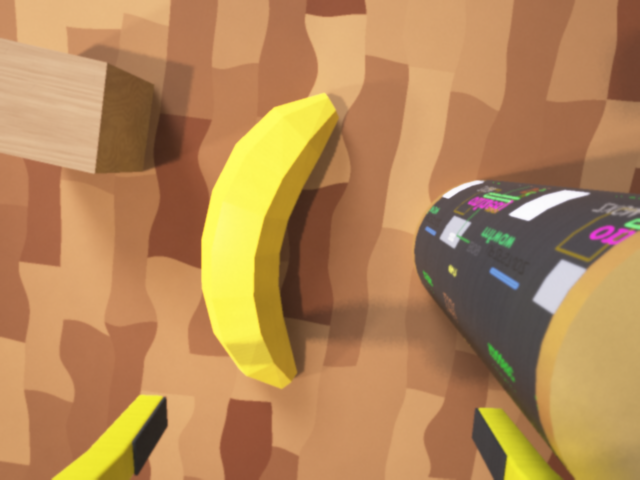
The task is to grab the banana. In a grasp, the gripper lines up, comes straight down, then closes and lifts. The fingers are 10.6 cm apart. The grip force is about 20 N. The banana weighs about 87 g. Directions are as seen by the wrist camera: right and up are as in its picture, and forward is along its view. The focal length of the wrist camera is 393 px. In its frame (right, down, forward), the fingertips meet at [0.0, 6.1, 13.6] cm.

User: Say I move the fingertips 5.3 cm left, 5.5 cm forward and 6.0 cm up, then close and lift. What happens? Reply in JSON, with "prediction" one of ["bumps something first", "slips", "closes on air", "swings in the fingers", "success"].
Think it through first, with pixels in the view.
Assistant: Open fingertips: [103, 239] and [320, 246]
Their height above the table: 0.3 cm
Way in: clear.
The fingers overlap it by 2.8 cm from their tips.
Width at the pads: 3.5 cm
Once gripped, the pads press on it head-on.
Weight: about 87 g
Center of mass: [256, 247], 0.7 cm horizontally from the middle of where it's gripped
The pads can hold that.
Answer: {"prediction": "success"}
